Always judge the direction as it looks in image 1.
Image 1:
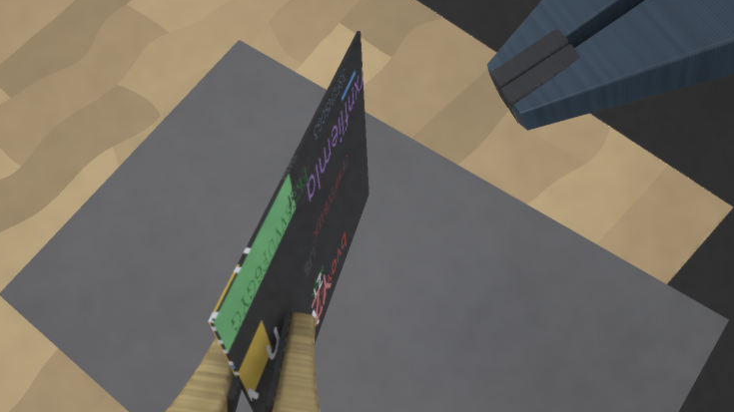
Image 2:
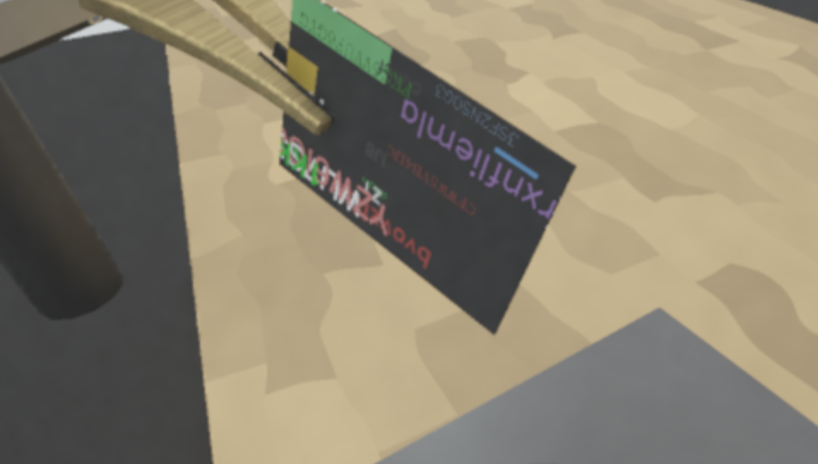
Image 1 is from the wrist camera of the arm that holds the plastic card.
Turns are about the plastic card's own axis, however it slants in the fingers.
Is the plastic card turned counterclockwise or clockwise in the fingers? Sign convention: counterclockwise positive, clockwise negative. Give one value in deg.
11
